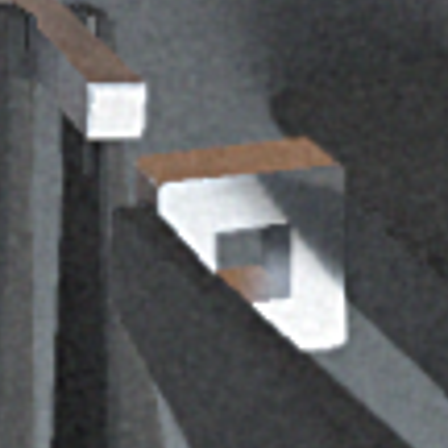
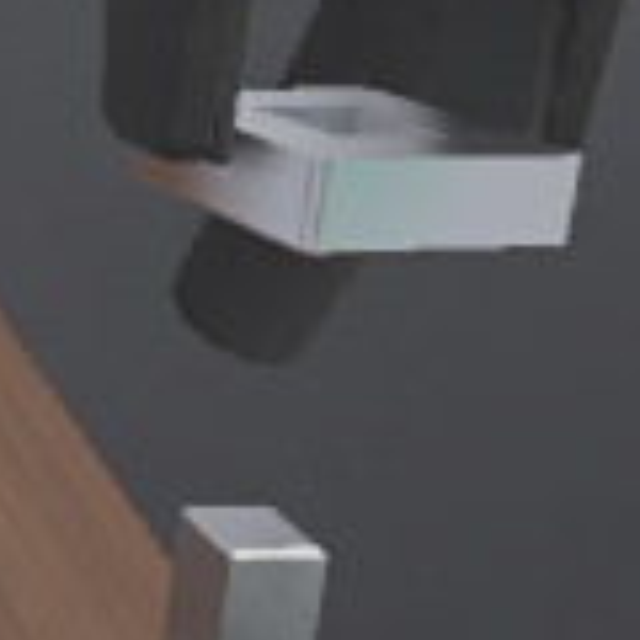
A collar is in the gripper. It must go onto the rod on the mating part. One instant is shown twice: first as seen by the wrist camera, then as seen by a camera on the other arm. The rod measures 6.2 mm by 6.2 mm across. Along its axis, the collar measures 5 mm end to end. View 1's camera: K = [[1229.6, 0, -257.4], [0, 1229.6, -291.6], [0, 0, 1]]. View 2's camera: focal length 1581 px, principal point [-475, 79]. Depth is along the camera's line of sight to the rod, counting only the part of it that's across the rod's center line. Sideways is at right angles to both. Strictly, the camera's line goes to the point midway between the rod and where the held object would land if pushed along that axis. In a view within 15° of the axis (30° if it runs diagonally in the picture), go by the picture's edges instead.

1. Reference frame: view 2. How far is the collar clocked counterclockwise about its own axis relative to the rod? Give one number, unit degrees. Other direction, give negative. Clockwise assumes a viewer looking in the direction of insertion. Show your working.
Across its leading end, its midline runs from [208, 212] to [455, 206]
Matched to the rod, that would run from [200, 207] to [465, 209]
So it's rolled about 6° counterclockwise
=> +6
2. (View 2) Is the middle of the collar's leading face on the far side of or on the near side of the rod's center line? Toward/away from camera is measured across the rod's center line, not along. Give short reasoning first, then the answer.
View 2: leading end at [334, 208], rod at [252, 527]
View 1: leading end at [223, 232], rod at [117, 112]
Let g be the gap along the axis, d the offset away from view 2's camera, and s the offset to the right in view 2
s ≈ 1.9 mm
In view 2 it looks 19.2 mm out along the axis: 0.91 g + 0.41 d = 19.2
In view 1 it looks -0.6 mm across the axis (right is positive): 0.98 d + 0.18 s = -0.6
Solving: g = 21.5 mm, d = -1.0 mm
=> near side
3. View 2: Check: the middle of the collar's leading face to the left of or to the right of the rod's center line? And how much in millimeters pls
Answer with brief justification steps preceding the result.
Leading end at [334, 208], rod at [252, 527]
Gap along the axis ≈ 21.5 mm
Pushed straight on, it lands at [284, 541]
Its miss has a component of 33.4 px right
Scale that way ≈ 17.97 px/mm
Offset = 33.4 / 17.97 = 1.9 mm
=> right, 1.9 mm
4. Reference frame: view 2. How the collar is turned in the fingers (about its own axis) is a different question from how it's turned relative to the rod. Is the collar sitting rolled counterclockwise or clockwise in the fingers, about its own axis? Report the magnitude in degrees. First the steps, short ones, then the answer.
Across its leading end, its midline runs from [208, 212] to [455, 206]
Square in the fingers, that would run from [200, 207] to [465, 209]
So it's rolled about 6° counterclockwise
=> counterclockwise, 6°
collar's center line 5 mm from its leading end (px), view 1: [251, 263]
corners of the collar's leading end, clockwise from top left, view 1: [132, 155], [309, 135], [310, 307], [136, 330]
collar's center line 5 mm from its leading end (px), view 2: [346, 127]
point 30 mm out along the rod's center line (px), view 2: [320, 61]
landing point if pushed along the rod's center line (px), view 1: [125, 128]
